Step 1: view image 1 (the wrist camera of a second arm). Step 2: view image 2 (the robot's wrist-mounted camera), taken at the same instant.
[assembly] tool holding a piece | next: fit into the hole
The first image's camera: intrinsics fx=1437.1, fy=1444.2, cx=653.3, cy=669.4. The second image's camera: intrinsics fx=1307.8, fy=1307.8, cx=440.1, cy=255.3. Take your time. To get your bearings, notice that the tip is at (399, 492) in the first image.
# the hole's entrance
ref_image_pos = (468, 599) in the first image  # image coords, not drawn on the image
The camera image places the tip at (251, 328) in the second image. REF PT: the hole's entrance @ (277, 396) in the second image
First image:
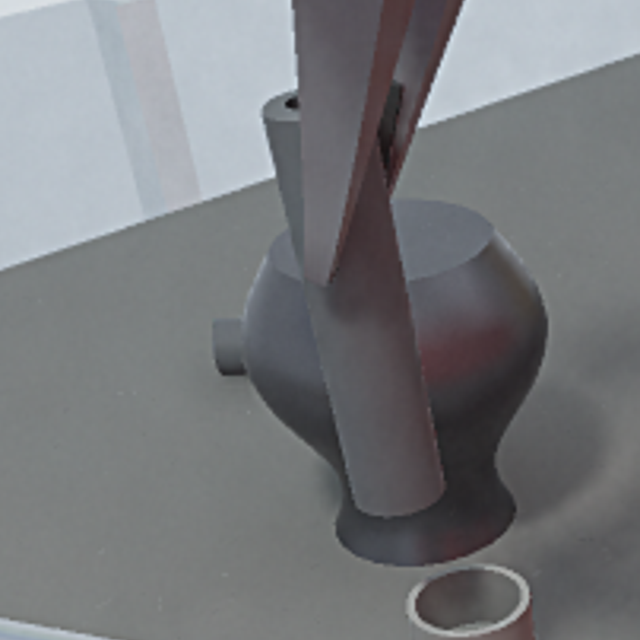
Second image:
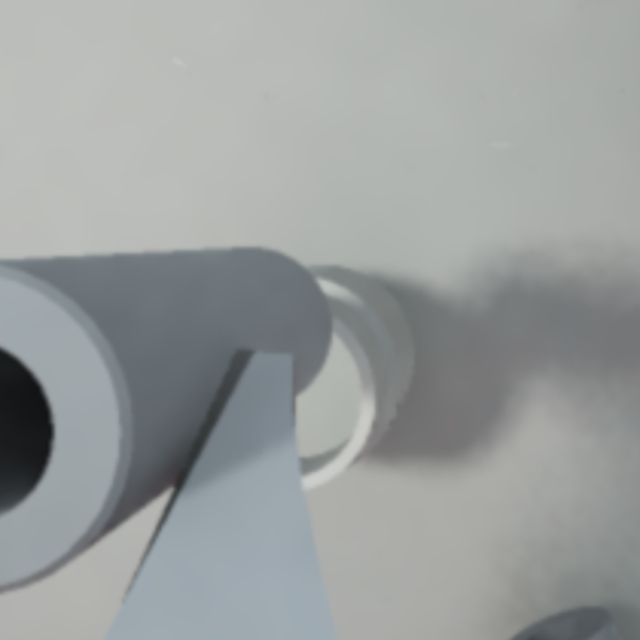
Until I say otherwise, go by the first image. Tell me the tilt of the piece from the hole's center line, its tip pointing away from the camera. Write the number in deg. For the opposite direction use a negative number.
-1
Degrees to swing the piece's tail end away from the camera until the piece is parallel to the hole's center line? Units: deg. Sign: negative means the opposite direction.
-1
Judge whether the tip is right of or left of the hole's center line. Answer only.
left
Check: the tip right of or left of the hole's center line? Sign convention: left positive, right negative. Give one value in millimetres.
12
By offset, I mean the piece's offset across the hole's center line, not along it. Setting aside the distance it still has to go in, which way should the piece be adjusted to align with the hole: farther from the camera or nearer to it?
Nearer
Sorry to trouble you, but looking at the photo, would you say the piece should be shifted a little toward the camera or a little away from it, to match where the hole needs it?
toward
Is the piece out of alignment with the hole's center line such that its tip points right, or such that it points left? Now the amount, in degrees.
right, 2 deg
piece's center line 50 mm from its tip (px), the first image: (354, 285)
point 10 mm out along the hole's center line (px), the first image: (463, 564)
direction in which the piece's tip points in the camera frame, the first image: [0.08, 0.79, 0.61]
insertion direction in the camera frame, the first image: [0.04, 0.78, 0.62]
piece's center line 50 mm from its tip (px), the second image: (138, 368)
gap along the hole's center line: 28 mm
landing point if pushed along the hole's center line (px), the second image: (289, 307)
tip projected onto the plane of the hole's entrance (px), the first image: (416, 591)
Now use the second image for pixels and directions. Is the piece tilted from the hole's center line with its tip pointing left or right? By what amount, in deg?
0 deg
